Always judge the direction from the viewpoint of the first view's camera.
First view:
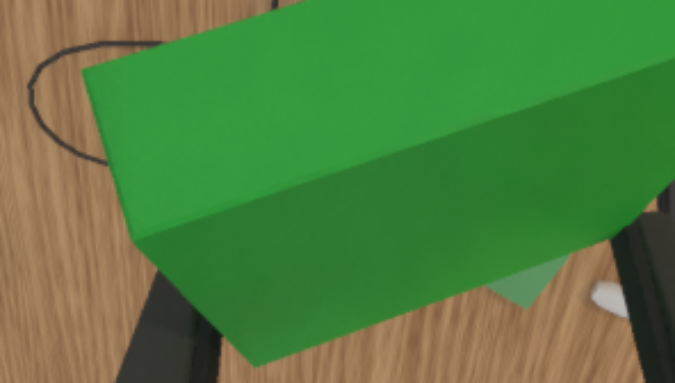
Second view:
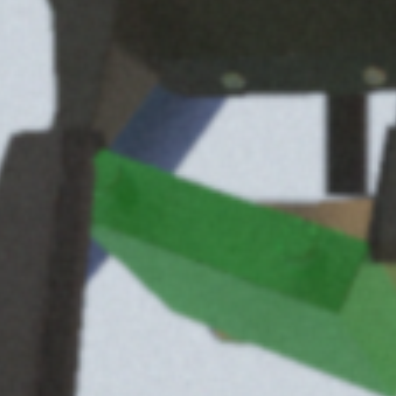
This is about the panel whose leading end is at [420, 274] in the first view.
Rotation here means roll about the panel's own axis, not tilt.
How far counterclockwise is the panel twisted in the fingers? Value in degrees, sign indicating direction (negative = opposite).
19
